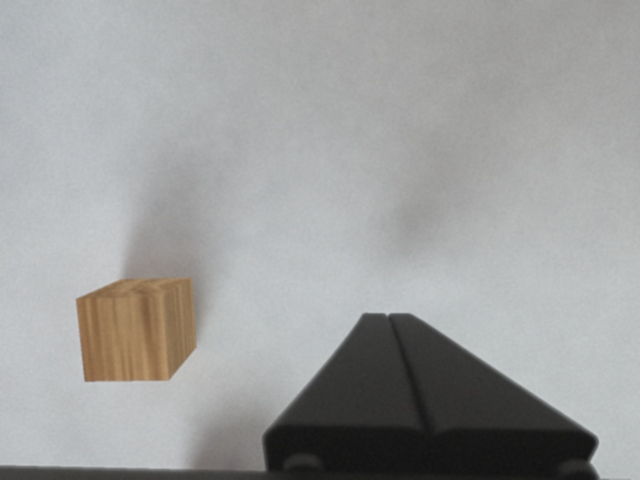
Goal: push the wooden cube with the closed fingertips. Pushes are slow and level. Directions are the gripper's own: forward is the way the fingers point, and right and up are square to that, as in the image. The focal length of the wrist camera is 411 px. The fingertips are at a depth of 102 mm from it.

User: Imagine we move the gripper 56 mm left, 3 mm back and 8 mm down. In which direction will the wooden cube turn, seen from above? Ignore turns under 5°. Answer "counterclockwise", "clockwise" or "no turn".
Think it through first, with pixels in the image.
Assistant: The push goes from (386, 322) to (165, 350).
In the image, it goes mostly left.
The center of mass is at (142, 325). Projected to the push's height, it's at (138, 328).
The push's line passes below the center of mass.
Pushing left, below the center of mass, turns it clockwise.
Answer: clockwise

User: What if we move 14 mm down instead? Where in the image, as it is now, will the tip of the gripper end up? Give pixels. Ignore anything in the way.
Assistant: (382, 361)

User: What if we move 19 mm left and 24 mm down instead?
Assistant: (312, 387)
